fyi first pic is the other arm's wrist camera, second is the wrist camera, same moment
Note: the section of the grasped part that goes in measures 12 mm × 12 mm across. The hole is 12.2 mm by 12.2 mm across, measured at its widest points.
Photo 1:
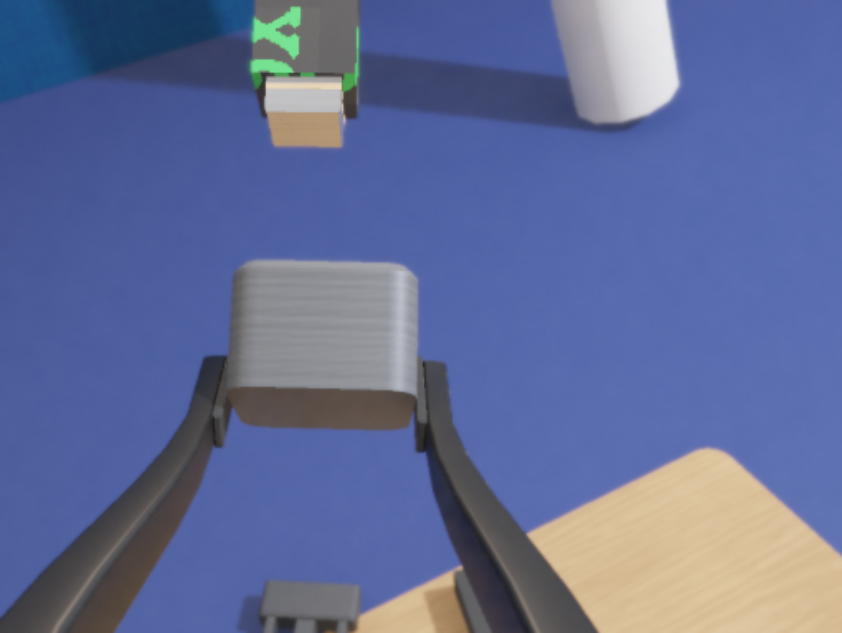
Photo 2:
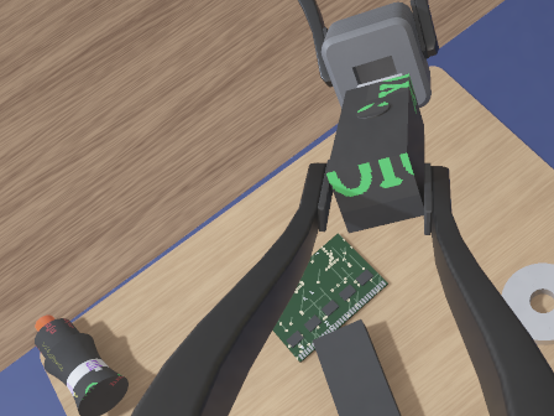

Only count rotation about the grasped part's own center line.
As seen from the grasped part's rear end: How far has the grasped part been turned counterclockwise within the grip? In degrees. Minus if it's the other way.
17
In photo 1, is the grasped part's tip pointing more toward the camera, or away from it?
Toward
